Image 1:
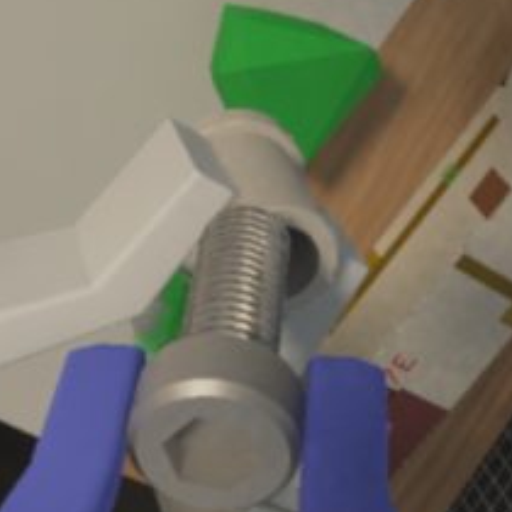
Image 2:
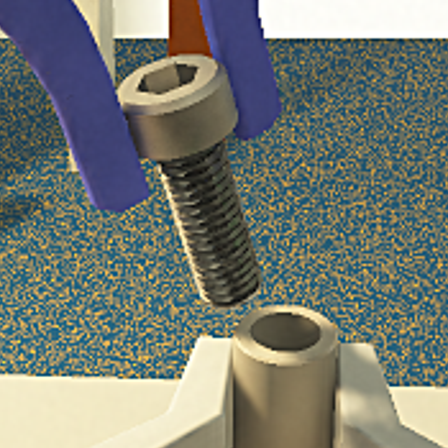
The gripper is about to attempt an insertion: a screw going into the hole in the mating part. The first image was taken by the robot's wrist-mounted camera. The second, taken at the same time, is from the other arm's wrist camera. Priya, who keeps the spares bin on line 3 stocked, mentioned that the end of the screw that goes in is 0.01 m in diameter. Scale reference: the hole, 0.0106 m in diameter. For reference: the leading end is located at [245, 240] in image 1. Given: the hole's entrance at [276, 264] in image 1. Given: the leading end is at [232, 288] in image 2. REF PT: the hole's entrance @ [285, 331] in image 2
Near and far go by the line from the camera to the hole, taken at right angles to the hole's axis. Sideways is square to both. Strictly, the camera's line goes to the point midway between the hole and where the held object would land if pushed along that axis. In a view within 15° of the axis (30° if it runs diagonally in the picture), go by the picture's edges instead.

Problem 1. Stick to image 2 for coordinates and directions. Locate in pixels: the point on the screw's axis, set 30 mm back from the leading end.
[180, 119]
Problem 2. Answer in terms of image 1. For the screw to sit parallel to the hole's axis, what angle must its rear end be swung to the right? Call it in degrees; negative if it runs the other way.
+17
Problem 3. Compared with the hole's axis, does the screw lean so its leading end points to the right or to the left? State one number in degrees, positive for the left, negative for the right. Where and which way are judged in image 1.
-17
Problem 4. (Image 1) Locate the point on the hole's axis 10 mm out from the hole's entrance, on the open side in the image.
[298, 310]
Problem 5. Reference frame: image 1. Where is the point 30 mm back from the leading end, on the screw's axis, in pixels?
[219, 410]
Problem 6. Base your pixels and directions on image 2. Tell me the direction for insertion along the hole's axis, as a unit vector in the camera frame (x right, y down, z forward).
[-0.01, 0.96, 0.27]
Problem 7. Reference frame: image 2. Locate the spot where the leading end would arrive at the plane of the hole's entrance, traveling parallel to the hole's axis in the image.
[231, 319]
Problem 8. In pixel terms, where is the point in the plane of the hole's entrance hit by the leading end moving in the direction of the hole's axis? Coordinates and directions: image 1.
[235, 217]
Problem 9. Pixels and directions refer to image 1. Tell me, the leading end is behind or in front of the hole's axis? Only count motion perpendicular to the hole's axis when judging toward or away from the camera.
in front
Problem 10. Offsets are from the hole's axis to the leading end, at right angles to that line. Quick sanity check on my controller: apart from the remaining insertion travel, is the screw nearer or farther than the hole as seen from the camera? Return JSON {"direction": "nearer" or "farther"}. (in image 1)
{"direction": "nearer"}
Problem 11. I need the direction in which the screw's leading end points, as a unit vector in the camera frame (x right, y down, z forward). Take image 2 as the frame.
[0.22, 0.87, 0.44]
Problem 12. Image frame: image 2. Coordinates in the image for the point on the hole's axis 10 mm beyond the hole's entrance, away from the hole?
[287, 271]
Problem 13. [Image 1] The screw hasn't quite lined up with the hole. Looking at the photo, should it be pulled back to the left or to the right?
It should be pulled back to the right.
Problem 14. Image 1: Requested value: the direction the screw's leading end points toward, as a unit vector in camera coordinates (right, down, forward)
[0.05, -0.37, 0.93]
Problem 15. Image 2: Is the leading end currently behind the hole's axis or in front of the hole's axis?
behind
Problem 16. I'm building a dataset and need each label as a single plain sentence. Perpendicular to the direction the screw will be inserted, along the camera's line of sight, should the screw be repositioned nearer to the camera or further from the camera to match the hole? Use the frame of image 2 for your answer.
It should be repositioned nearer to the camera.
